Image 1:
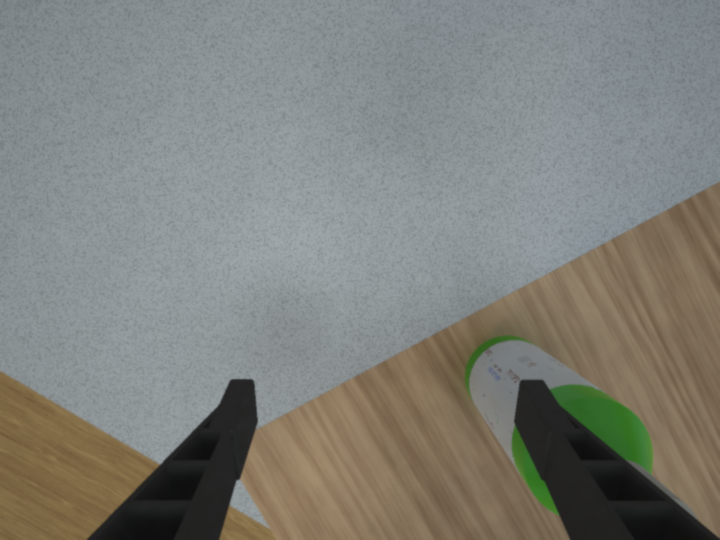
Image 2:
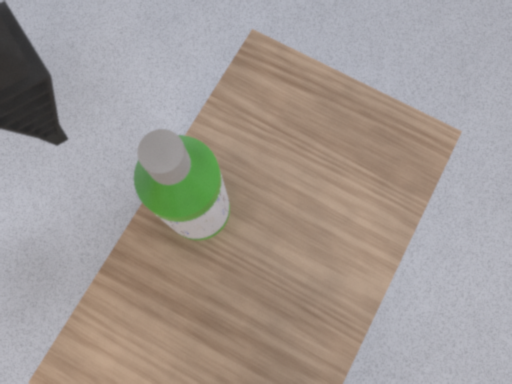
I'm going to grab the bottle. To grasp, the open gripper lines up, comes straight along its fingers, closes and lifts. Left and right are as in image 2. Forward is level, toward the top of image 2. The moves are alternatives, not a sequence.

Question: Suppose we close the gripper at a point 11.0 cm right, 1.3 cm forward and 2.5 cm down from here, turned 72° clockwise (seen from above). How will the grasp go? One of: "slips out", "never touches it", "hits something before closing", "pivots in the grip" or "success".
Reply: success

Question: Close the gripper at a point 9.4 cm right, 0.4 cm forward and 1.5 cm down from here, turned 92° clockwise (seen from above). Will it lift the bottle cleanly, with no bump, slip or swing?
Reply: No

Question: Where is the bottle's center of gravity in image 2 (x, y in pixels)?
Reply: (187, 192)

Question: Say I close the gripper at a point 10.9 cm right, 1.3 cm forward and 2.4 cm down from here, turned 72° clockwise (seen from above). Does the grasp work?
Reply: Yes.

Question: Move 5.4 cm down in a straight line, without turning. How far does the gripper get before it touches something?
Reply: All the way

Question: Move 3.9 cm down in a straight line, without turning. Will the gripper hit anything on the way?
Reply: No

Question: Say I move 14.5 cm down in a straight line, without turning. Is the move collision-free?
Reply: No.

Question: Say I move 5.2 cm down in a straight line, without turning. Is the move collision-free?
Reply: Yes.

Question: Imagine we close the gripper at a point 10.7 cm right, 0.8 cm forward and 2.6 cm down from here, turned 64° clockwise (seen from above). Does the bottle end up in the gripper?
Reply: Yes

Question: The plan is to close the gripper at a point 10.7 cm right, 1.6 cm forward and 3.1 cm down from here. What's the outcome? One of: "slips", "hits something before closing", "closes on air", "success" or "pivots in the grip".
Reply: success
